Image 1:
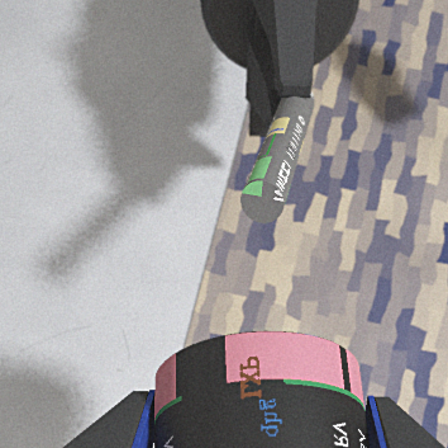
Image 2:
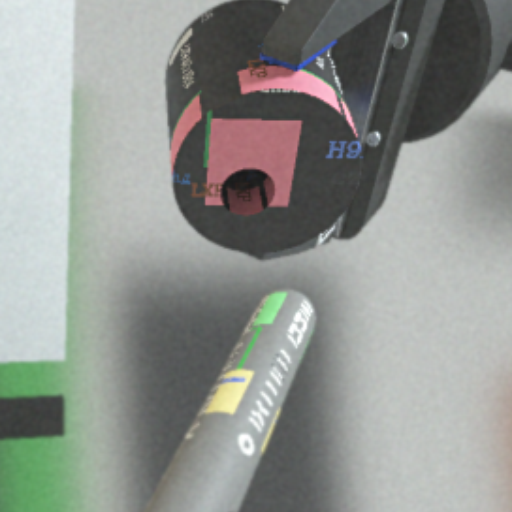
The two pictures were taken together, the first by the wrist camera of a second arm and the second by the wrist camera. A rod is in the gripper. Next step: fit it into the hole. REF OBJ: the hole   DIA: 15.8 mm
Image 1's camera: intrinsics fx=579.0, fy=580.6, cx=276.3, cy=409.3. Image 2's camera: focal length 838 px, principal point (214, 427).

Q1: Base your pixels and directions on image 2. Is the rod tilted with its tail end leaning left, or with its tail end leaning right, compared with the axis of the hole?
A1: left
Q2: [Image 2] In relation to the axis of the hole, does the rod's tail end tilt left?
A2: yes
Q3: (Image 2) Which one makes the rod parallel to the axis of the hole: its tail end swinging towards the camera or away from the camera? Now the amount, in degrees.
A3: away, 20 deg
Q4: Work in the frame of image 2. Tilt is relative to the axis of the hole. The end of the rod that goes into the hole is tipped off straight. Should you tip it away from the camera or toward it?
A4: toward
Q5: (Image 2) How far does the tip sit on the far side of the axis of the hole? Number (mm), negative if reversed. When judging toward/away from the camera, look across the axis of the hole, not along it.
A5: -8.7
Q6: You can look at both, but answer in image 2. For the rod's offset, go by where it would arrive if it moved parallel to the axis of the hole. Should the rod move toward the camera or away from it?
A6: away
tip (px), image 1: (262, 202)
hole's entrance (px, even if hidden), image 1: (240, 387)
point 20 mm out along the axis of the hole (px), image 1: (237, 322)
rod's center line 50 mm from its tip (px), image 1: (285, 139)
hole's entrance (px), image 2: (247, 192)
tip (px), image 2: (286, 316)
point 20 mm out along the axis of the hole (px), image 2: (255, 237)
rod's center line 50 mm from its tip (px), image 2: (228, 436)
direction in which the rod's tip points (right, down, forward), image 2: [0.28, -0.54, 0.79]
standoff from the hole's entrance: 60.7 mm
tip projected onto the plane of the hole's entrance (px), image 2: (257, 163)
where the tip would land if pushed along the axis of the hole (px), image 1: (275, 383)
